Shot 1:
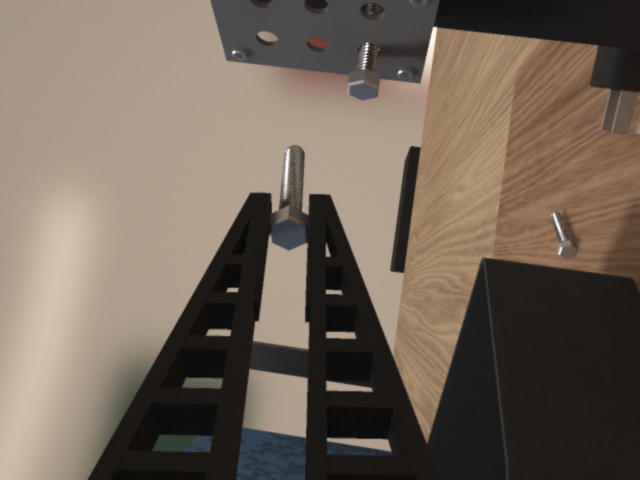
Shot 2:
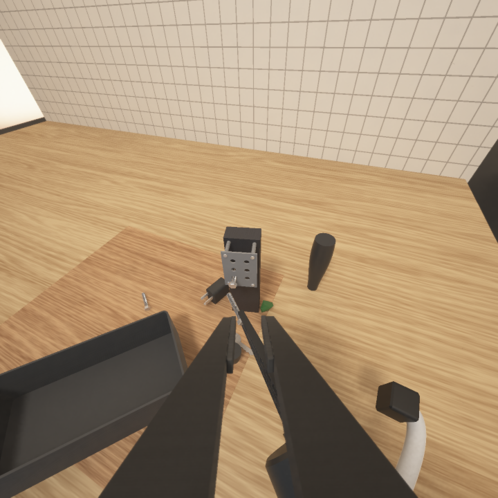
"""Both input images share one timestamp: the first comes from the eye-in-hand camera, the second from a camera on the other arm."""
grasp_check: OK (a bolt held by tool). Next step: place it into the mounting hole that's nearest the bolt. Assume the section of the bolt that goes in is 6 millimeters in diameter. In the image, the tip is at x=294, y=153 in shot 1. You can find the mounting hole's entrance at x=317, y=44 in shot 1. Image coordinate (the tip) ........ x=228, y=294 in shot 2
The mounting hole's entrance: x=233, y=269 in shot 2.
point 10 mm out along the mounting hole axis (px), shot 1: x=312, y=71
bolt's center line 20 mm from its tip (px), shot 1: x=291, y=190
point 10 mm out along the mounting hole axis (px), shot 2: x=232, y=275
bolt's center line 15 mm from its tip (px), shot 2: x=233, y=304
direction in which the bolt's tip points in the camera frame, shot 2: [-0.45, -0.71, 0.55]
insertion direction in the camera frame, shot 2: [0.12, -0.69, 0.71]
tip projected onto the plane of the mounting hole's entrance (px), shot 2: x=233, y=269
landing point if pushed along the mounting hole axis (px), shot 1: x=315, y=43
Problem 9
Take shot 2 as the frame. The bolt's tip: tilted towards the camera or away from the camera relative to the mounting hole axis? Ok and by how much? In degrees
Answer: 2° towards
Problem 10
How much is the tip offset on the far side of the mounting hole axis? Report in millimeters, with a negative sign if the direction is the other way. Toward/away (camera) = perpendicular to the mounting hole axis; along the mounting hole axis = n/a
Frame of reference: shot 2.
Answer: -0.8
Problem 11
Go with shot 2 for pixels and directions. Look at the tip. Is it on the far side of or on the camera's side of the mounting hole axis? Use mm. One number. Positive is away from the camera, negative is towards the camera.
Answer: -0.8
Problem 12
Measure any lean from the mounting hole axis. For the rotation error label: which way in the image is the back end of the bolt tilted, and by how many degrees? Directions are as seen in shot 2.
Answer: Right, 34°
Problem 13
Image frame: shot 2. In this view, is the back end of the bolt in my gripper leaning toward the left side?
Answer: No
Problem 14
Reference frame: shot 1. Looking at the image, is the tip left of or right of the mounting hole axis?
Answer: left
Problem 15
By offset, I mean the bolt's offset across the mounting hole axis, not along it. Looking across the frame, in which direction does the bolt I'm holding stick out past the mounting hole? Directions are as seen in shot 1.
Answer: To the left.
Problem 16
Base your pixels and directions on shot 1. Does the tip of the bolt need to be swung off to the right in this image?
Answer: Yes.
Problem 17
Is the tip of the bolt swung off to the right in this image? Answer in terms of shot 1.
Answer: No.
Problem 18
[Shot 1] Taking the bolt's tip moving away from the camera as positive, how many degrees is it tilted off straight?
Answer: 34°
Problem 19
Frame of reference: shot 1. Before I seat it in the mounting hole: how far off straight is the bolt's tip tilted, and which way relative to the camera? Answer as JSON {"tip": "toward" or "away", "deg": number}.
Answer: {"tip": "away", "deg": 34}
